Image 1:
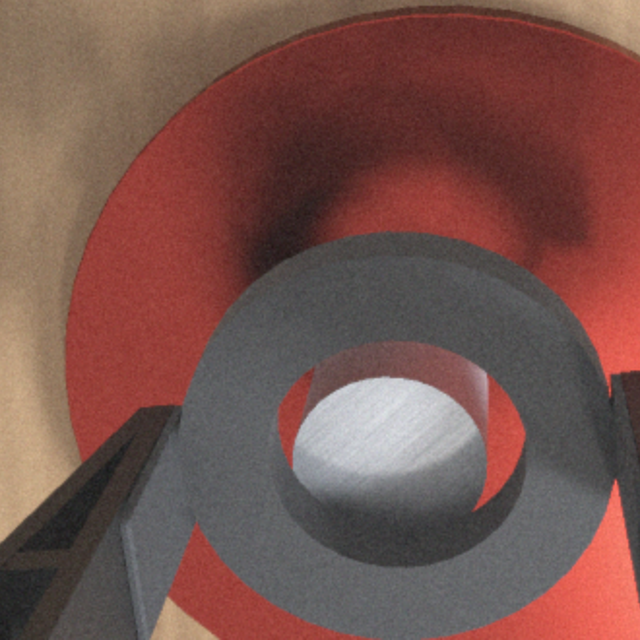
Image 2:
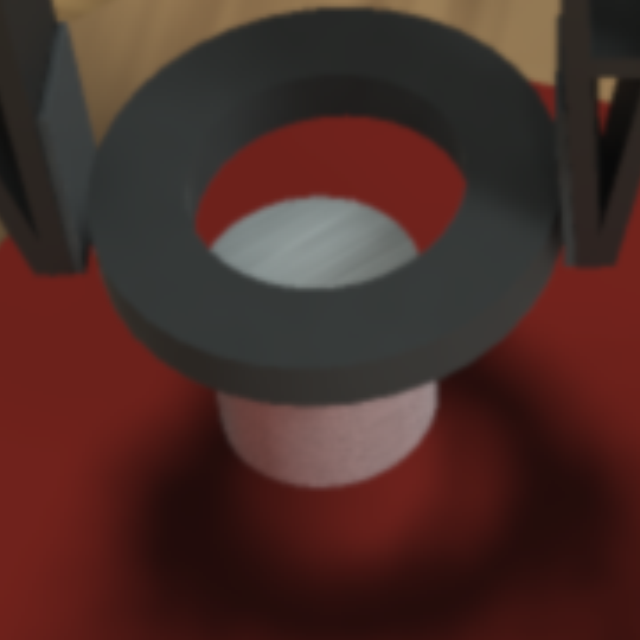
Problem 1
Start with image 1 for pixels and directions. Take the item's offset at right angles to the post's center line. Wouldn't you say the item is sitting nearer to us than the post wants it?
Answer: Yes

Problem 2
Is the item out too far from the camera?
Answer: No

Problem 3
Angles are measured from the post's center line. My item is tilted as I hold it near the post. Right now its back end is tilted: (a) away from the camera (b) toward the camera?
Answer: a

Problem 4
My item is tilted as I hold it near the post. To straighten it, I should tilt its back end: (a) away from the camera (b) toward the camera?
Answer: b

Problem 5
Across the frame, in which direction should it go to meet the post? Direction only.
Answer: left

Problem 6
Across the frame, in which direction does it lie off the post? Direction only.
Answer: right

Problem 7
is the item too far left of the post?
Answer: no
